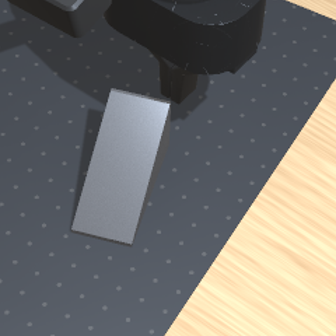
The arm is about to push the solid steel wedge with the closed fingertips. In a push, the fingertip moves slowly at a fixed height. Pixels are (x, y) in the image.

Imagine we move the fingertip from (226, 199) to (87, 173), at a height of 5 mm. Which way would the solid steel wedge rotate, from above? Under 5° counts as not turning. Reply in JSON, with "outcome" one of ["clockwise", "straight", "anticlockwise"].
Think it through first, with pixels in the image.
In the image, it goes mostly left.
The center of mass is at (127, 158). Projected to the push's height, it's at (127, 168).
The push's line passes below the center of mass.
Pushing left, below the center of mass, turns it clockwise.
Answer: {"outcome": "clockwise"}
